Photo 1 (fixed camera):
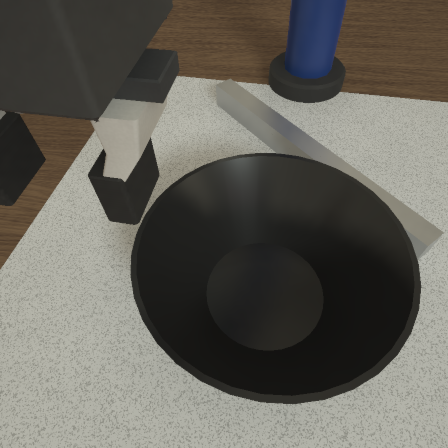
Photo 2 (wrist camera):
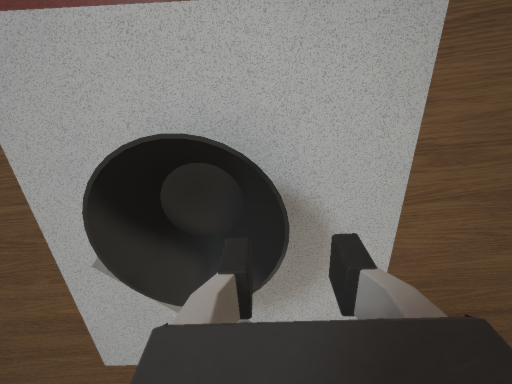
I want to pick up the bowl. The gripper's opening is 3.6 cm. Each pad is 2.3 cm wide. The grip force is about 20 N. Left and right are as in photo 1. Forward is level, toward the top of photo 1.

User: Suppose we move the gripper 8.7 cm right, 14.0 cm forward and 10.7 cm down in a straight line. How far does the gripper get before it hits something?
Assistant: About 14.8 cm
